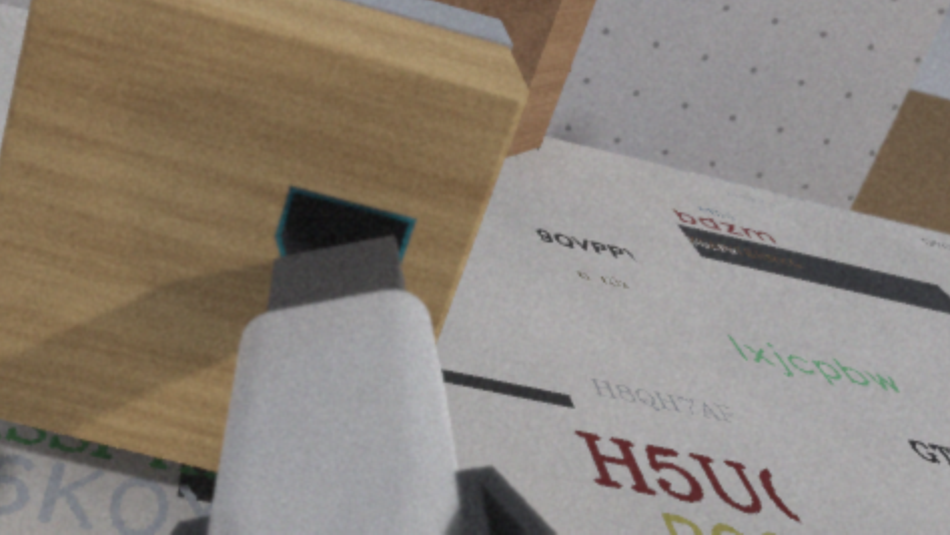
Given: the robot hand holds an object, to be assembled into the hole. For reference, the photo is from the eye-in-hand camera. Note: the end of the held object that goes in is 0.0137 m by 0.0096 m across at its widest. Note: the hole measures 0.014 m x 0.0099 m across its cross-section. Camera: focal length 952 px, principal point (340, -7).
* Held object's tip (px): (343, 283)
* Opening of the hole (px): (340, 243)
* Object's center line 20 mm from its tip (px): (343, 400)
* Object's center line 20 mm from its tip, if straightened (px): (341, 407)
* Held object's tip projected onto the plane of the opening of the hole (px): (343, 255)

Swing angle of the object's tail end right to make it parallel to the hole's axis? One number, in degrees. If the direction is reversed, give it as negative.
-1

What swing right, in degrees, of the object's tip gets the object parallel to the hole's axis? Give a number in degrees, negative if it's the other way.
+1

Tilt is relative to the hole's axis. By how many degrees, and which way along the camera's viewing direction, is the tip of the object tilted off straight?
2° away from the camera

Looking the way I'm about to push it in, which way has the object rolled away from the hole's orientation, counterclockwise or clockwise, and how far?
Counterclockwise, 28°.

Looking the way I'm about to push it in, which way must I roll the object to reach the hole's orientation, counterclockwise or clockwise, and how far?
Clockwise, 28°.

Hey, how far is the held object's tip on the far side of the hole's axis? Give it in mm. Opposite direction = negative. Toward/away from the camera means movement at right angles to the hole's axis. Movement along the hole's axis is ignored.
+1.6
